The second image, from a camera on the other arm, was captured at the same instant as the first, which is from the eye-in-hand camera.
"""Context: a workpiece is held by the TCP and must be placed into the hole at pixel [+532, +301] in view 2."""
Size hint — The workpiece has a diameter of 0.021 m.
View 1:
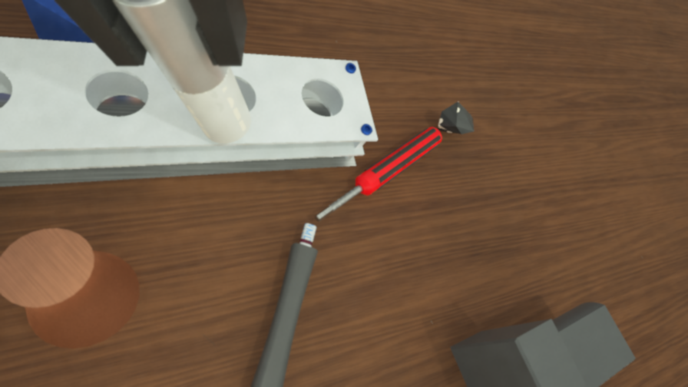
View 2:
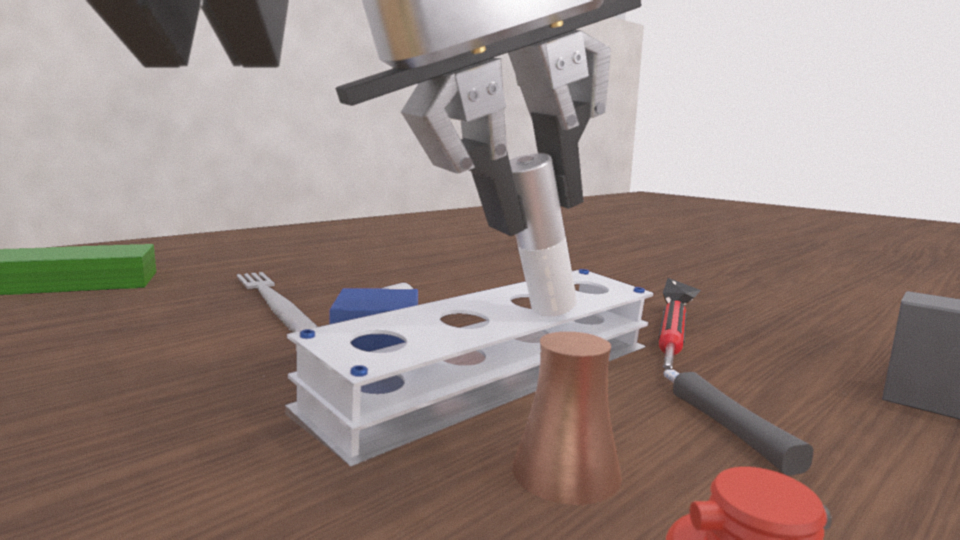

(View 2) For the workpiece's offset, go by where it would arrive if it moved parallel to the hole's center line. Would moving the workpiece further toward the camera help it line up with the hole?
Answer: No
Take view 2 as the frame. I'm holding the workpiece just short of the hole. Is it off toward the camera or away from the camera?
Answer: It's off toward the camera.
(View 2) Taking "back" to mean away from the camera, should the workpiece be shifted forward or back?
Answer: back
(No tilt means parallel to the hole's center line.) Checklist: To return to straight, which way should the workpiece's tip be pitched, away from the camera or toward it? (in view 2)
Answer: The tip should be pitched 13.8° toward the camera.
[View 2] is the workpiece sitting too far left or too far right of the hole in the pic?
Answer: too far right
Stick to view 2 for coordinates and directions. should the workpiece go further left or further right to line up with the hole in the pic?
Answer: further left
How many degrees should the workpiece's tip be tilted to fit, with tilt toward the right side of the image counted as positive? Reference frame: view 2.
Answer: -16.0°
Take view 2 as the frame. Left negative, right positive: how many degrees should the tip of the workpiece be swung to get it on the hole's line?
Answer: -16.0°
